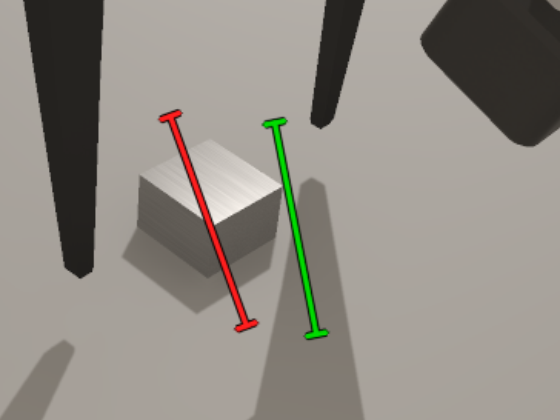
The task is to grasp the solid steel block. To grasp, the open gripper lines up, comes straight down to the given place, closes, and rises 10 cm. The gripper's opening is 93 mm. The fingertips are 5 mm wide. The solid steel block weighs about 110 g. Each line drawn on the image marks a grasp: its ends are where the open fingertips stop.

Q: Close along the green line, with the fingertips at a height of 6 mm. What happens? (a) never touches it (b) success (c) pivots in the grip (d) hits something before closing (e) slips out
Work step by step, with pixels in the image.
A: Open fingertips: [274, 122] and [316, 334]
Way in: clear.
Between the pads: nothing. They close 2 mm to the side of it.
Answer: a
